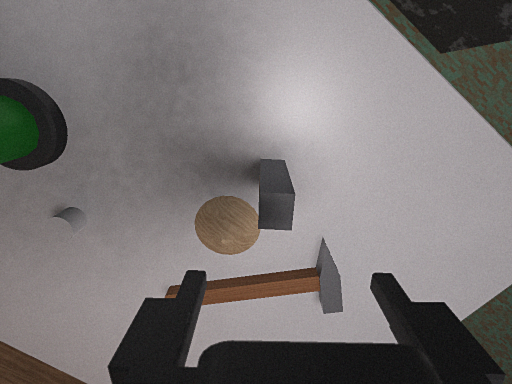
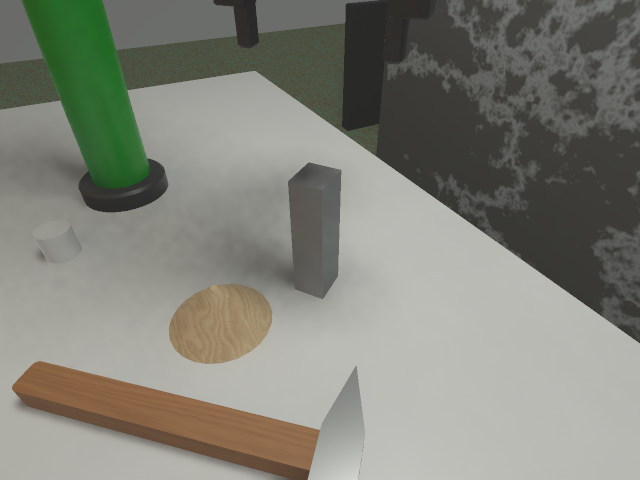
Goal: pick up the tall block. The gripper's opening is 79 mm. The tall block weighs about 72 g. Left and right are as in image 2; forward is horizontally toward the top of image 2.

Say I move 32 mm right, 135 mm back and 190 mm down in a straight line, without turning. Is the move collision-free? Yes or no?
No
